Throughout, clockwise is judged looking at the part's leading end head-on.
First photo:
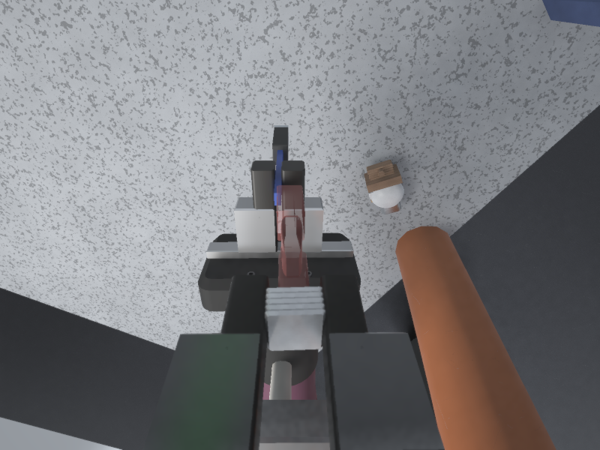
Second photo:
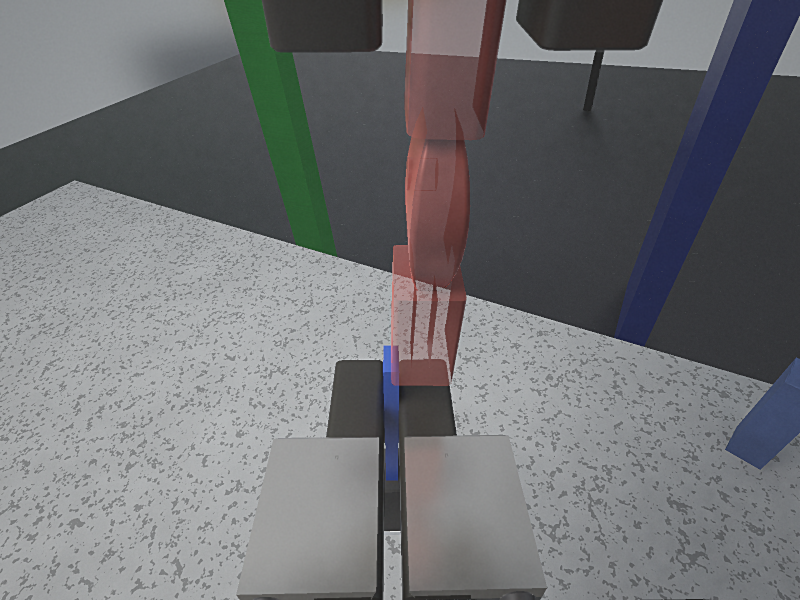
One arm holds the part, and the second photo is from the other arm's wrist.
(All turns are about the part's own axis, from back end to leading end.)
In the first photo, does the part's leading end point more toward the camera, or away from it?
away
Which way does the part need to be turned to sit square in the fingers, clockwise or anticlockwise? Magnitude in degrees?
0 deg
